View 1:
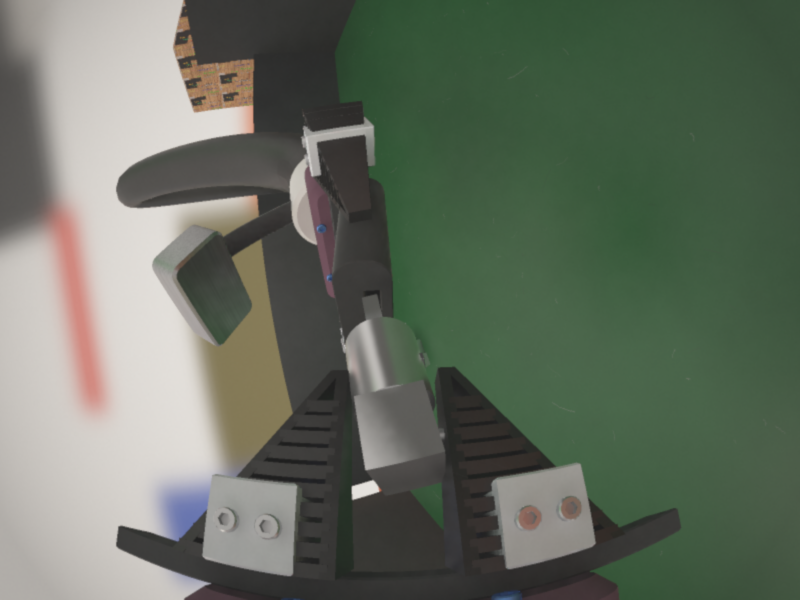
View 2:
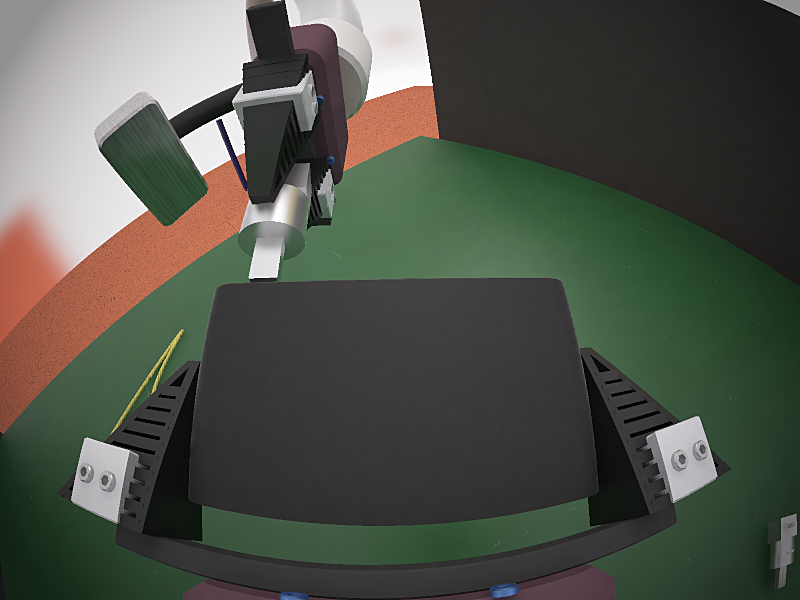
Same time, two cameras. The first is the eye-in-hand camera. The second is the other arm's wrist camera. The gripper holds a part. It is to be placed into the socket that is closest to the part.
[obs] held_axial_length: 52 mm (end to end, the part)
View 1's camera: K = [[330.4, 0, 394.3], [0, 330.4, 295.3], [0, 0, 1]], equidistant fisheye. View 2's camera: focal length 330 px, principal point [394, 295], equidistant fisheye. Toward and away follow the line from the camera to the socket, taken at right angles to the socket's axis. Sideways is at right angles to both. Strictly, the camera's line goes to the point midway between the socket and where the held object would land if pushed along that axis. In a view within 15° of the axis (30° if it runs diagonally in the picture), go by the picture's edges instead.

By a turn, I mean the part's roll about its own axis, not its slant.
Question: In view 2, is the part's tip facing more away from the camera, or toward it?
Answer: Toward
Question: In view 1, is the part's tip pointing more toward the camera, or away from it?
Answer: Away
